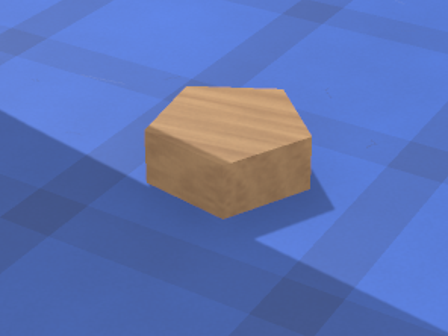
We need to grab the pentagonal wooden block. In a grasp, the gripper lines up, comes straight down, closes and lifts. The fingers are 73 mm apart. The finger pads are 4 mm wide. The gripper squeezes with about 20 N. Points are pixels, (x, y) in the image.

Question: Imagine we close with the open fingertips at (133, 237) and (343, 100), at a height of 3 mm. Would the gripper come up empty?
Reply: No.
